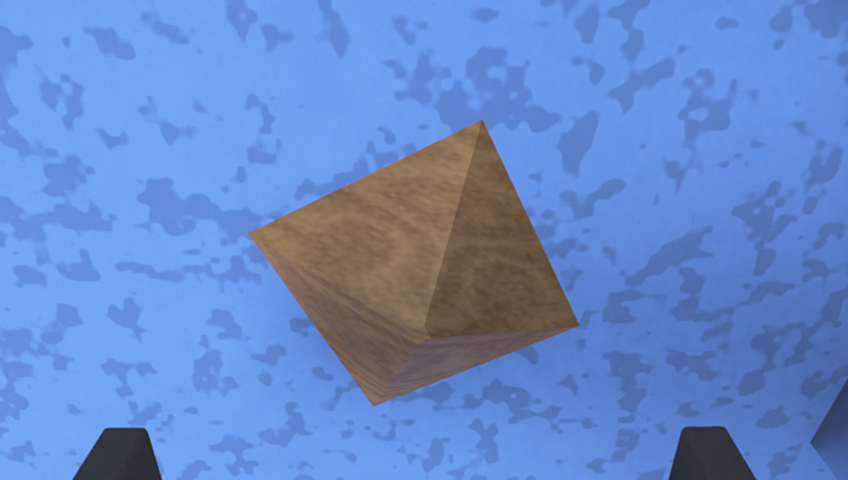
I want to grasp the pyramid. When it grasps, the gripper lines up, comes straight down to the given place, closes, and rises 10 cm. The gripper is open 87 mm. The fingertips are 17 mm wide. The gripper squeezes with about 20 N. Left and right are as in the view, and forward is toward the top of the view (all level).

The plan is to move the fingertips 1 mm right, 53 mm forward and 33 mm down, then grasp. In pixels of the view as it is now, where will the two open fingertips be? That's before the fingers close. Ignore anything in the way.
(175, 99) and (664, 97)

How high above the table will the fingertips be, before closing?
10 mm

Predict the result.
The fingers miss it, and close on air.
